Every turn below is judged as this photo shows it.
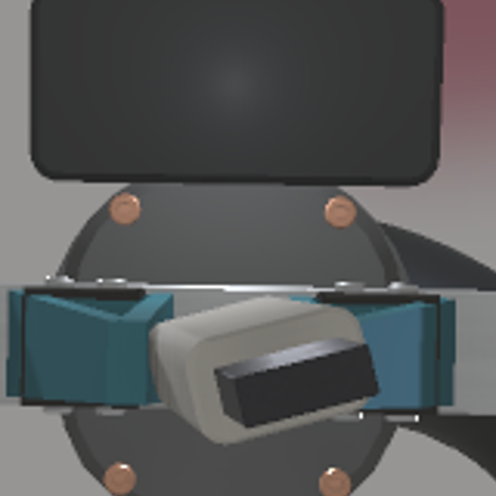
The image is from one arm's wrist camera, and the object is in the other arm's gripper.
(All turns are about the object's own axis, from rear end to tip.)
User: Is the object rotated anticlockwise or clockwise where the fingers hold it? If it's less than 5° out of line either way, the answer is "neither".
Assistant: Anticlockwise
